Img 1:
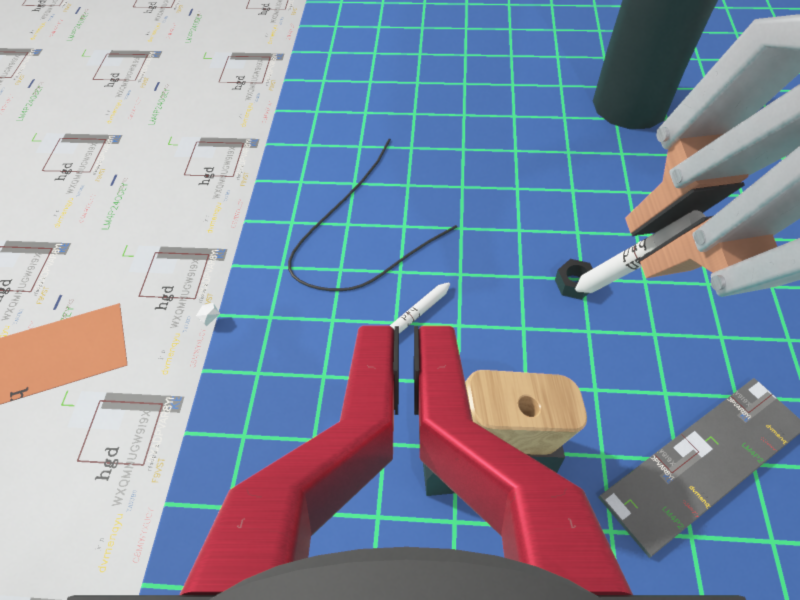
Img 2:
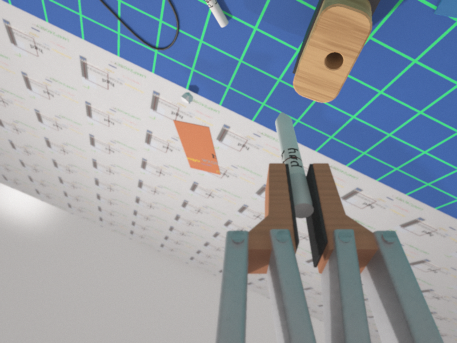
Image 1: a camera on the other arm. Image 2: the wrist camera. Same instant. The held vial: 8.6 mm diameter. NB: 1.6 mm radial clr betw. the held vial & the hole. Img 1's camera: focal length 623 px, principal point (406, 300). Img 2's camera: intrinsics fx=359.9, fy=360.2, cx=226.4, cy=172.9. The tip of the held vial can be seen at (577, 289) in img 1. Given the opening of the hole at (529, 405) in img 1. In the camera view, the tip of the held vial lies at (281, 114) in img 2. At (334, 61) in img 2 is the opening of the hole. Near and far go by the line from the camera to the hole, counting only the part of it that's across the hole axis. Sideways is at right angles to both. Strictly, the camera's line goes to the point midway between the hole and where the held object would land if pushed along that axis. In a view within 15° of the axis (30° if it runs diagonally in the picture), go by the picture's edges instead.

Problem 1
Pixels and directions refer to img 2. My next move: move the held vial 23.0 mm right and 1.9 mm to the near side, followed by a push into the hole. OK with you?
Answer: Not yet. Swing the held vial's tail end 16° left, pivoting on its tip. Then make that move, and push it straight in.
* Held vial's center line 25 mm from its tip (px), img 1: (614, 268)
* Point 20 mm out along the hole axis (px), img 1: (547, 388)
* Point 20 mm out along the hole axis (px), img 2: (332, 74)
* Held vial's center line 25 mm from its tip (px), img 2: (287, 142)
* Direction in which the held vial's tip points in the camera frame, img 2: [0.00, -0.66, 0.75]
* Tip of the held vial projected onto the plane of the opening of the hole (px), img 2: (299, 58)
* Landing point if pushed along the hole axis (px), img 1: (510, 367)

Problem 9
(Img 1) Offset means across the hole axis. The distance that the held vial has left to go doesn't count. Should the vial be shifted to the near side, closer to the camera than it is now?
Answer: Yes

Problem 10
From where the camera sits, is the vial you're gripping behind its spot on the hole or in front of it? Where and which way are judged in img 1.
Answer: Behind
